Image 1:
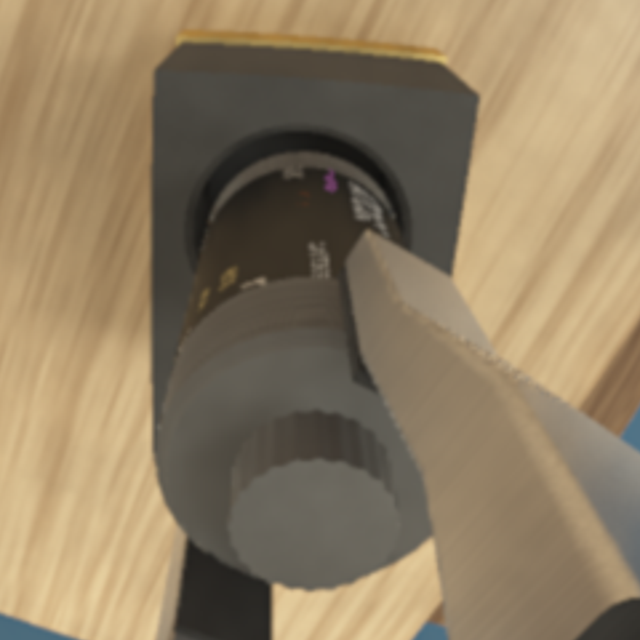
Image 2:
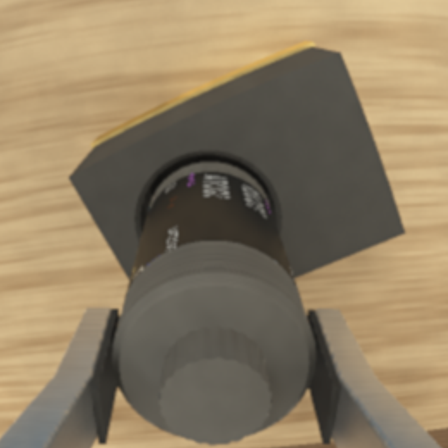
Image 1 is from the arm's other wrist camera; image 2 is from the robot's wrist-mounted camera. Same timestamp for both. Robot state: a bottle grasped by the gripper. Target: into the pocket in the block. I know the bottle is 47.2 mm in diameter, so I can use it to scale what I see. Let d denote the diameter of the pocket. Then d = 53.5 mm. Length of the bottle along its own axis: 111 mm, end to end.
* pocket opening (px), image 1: (298, 235)
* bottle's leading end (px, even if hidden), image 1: (302, 241)
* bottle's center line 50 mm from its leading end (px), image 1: (306, 330)
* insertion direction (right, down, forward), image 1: [-0.01, -0.53, 0.85]
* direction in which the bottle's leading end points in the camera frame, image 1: [-0.01, -0.53, 0.85]
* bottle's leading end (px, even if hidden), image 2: (209, 220)
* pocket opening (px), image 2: (208, 222)
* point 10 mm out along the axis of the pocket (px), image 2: (208, 231)
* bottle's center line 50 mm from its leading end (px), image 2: (211, 276)
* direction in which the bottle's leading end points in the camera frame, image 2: [-0.01, -0.53, 0.85]
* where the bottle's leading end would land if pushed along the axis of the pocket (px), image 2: (209, 219)
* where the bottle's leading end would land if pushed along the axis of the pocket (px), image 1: (302, 239)
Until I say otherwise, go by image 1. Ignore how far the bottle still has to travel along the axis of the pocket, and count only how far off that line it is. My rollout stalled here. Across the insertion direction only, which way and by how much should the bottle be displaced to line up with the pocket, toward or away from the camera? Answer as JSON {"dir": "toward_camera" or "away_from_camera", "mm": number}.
{"dir": "toward_camera", "mm": 1}
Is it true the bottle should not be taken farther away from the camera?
Yes
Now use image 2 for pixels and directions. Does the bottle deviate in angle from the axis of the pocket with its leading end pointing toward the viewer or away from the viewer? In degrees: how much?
0°
